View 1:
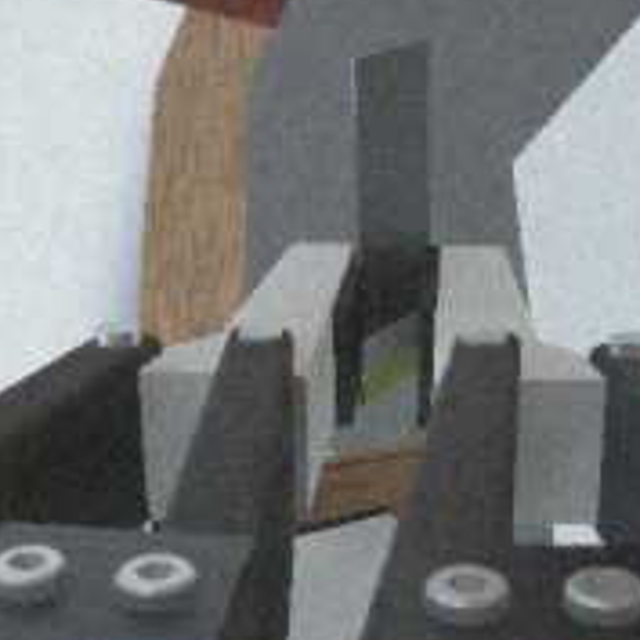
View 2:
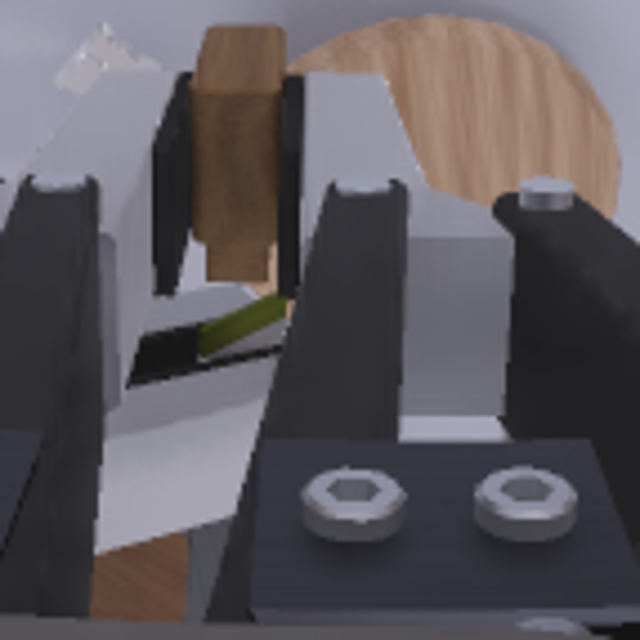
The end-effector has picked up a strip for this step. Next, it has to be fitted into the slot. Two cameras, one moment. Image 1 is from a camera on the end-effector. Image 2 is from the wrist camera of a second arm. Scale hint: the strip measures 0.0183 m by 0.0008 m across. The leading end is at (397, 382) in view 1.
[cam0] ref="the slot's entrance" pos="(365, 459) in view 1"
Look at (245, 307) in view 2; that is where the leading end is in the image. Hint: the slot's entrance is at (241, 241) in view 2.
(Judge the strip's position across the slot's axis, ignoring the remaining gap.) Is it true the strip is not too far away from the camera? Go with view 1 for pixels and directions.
No
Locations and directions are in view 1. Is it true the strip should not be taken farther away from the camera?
Yes
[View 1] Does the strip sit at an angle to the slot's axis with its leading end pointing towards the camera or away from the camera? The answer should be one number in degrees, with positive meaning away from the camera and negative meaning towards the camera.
+4.3
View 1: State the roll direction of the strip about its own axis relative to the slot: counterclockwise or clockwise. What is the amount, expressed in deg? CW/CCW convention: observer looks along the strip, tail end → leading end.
Counterclockwise, 34.1 deg
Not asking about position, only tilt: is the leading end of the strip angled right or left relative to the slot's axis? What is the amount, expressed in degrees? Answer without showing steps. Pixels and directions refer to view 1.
Right, 1.0 deg
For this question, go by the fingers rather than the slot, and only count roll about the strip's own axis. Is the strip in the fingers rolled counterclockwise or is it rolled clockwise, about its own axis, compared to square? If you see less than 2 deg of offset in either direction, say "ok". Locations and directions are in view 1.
Clockwise
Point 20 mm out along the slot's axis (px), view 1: (363, 333)
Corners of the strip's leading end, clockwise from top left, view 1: (360, 404), (426, 360), (431, 361), (365, 406)
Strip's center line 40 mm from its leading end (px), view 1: (392, 115)
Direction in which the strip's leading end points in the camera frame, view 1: [0.02, 0.94, 0.34]
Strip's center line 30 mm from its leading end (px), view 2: (231, 506)
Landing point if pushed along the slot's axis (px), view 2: (245, 225)
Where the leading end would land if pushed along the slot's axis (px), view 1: (397, 453)
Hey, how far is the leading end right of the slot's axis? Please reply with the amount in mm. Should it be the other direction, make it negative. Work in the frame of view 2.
+0.5
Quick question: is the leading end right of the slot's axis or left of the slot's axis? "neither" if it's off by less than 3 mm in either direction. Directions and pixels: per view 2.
neither
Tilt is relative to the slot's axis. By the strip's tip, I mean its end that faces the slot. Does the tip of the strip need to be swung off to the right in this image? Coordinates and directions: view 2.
No.
